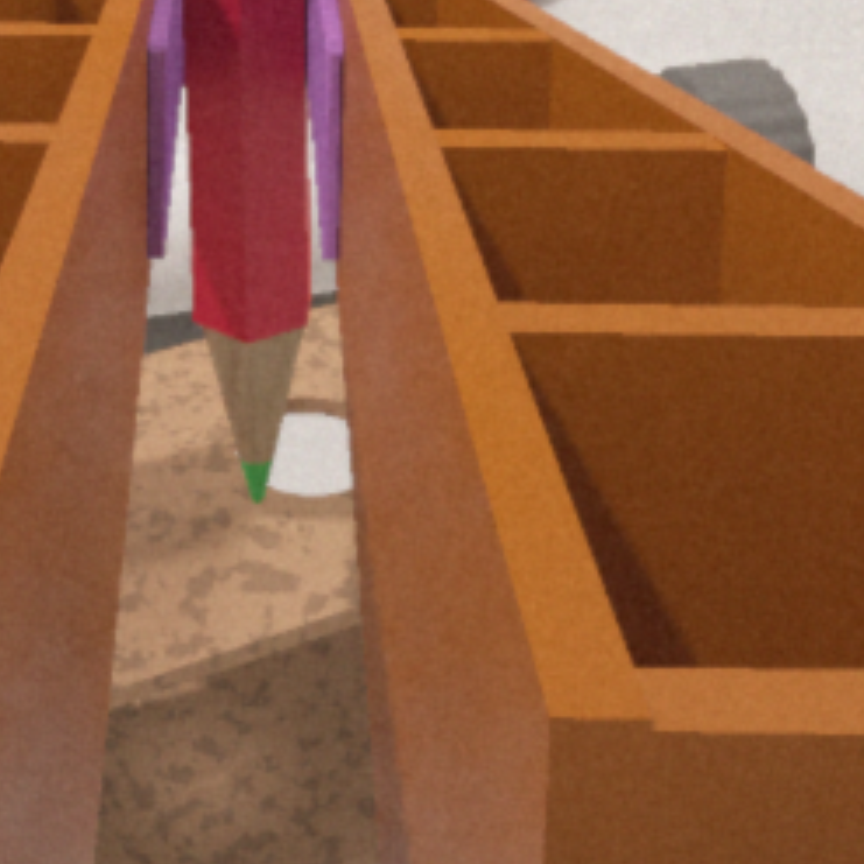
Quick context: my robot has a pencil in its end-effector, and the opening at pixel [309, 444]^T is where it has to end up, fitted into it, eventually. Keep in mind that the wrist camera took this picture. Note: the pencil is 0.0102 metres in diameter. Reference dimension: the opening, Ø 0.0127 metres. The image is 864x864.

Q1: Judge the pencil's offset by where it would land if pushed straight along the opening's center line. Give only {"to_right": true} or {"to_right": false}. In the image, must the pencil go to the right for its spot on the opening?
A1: {"to_right": true}
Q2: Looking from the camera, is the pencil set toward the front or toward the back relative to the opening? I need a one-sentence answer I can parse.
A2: It is set toward the front.
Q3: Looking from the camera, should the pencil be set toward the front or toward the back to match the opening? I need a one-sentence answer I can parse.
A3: It should be set toward the back.
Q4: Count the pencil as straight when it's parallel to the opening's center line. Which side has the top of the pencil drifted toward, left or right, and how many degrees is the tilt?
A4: Left, 1.8°
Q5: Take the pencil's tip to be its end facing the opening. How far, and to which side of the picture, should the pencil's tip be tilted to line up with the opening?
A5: 1.8° to the left
